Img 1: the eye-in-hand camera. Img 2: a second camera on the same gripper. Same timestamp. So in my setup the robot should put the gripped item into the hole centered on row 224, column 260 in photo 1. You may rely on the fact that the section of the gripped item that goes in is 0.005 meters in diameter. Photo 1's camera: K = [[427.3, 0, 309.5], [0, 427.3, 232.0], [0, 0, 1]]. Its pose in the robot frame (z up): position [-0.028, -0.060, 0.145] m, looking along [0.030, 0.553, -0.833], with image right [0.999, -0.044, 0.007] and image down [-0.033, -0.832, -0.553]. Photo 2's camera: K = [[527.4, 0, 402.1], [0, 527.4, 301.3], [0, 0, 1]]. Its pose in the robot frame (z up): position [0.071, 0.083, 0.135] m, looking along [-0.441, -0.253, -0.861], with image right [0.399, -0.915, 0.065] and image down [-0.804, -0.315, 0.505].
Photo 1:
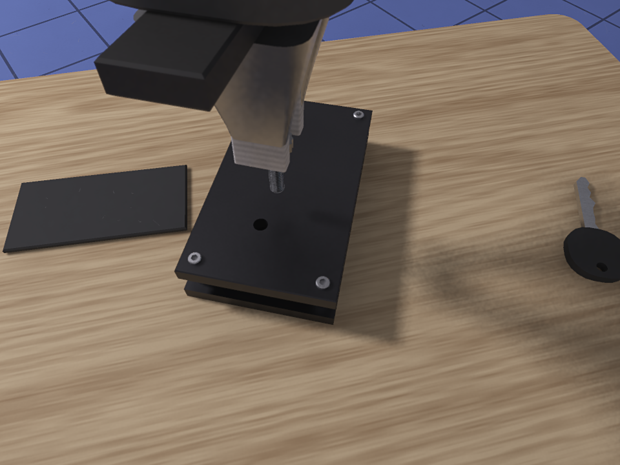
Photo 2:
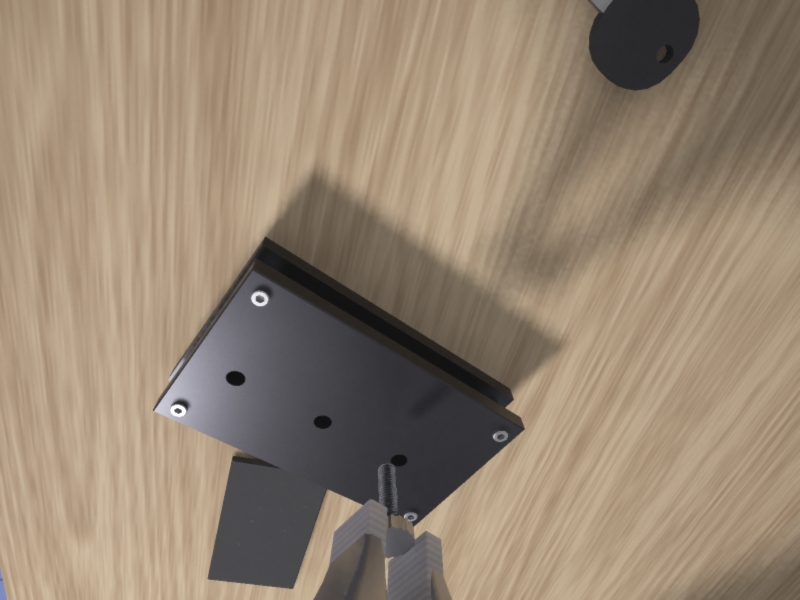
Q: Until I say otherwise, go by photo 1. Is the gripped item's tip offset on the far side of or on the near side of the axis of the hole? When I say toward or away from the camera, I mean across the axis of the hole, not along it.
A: Far side

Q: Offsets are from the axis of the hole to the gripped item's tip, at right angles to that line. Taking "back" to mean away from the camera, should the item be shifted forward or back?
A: forward

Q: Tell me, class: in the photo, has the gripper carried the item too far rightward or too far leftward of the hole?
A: It has carried it too far rightward.

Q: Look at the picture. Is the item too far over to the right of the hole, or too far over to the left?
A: right

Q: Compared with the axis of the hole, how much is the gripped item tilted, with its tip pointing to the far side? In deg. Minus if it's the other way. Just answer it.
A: 0.0
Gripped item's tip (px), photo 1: x=277, y=188
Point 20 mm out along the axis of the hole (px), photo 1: x=254, y=188
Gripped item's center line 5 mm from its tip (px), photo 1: x=276, y=178
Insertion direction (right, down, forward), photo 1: [-0.01, 0.55, 0.83]
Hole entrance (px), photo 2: x=399, y=460
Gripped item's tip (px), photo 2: x=386, y=468
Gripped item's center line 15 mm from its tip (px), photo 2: x=389, y=514
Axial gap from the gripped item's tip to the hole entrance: 11 mm
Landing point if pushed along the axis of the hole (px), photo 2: x=385, y=439
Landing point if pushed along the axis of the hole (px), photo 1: x=279, y=207

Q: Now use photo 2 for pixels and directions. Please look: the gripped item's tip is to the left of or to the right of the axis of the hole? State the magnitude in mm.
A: 4 mm left

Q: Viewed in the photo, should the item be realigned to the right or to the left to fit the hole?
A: Right

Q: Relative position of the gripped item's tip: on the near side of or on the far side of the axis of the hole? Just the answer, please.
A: Near side

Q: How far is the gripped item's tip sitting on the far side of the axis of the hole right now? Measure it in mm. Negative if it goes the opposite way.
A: -9
